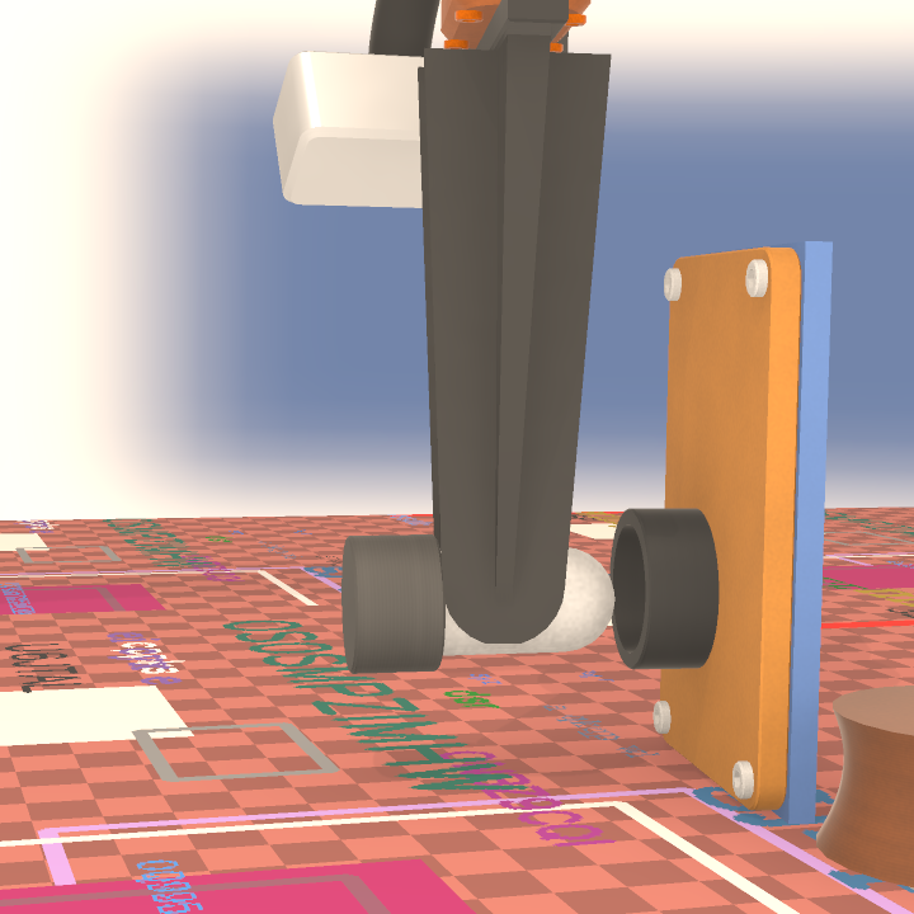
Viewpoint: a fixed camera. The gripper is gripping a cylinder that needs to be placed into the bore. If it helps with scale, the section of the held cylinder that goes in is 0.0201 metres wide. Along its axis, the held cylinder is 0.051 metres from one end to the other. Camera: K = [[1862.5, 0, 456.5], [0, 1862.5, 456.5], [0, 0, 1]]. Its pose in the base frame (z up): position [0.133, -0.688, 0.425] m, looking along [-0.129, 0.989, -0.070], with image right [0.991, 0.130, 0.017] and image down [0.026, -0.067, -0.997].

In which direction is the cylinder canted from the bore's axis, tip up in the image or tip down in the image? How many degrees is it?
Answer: up, 1°
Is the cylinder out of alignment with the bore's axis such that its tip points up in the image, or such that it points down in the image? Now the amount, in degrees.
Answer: up, 1°
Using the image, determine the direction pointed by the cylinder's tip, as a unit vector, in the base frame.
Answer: [0.96, 0.29, 0.02]
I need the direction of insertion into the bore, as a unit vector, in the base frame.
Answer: [0.96, 0.29, 0.00]
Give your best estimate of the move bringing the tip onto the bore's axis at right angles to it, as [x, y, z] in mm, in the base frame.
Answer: [-0.6, 2.1, 1.5]
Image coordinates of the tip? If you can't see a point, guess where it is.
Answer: (612,597)
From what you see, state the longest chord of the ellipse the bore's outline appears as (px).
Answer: 129 px
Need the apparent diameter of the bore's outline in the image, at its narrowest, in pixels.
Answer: 32 px
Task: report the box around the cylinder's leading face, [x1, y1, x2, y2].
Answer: [609, 587, 614, 608]
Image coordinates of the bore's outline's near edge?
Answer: (645,588)
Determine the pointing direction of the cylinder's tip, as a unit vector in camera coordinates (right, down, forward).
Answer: [0.99, -0.01, 0.16]
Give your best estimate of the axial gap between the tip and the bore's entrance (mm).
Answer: 3.8 mm
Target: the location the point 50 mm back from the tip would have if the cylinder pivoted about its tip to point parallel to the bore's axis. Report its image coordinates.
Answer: (353,599)
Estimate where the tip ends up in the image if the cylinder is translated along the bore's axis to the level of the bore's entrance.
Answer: (631,597)
